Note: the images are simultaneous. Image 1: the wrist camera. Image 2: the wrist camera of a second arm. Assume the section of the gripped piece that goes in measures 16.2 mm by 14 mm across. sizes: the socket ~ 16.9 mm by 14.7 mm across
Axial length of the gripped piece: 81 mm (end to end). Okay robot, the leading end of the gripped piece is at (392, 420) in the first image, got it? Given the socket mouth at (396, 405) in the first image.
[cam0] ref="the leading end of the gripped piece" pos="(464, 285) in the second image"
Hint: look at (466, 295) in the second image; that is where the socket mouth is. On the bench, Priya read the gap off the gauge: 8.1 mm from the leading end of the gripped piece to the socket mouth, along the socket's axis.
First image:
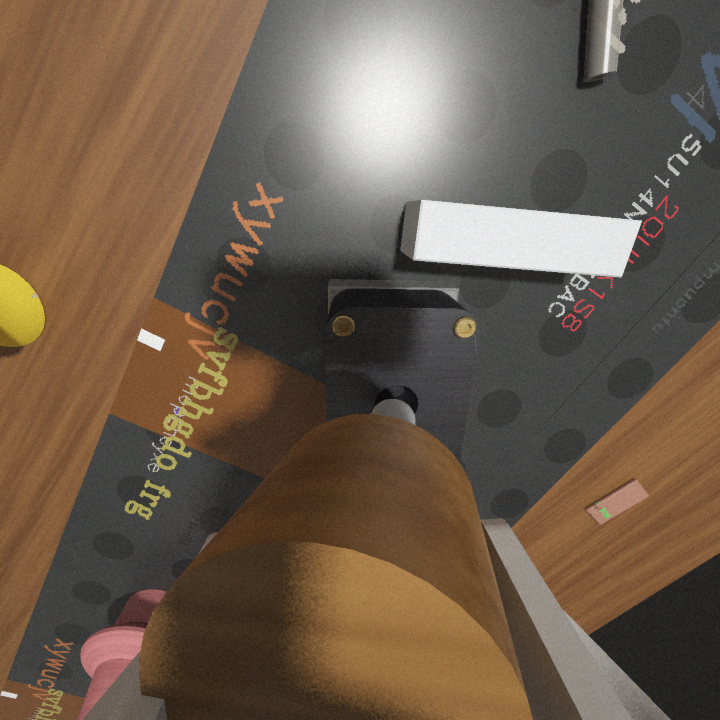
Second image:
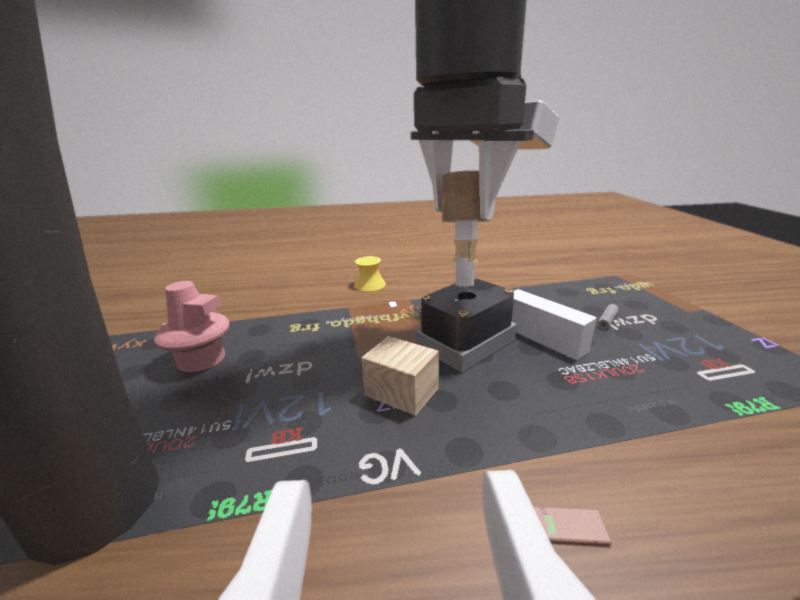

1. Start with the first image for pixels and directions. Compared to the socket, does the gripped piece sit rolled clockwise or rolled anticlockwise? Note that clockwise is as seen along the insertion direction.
anticlockwise

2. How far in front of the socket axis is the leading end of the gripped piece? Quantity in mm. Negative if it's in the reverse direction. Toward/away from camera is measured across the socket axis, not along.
-0.1

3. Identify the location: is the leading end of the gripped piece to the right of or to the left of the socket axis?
left

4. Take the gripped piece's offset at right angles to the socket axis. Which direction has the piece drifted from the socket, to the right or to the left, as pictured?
It has drifted to the left.

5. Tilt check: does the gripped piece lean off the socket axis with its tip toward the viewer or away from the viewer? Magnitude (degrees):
15.5 degrees away

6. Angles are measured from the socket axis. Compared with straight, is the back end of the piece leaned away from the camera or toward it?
Toward the camera
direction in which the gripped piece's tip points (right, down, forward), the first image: [0.16, -0.17, 0.97]
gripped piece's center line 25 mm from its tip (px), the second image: (465, 252)
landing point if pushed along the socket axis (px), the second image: (464, 295)
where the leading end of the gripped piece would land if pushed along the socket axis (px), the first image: (390, 406)

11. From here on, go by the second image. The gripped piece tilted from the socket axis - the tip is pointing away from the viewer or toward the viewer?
toward

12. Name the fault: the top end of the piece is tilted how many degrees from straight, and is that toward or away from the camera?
17.4 degrees away from the camera

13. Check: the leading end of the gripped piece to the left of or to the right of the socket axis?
left

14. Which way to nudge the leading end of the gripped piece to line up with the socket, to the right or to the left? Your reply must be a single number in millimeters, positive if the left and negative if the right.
-2.0

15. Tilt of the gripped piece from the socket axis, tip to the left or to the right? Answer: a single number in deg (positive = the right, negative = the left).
+1.1

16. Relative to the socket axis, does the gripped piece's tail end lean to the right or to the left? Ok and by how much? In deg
1.1 degrees left
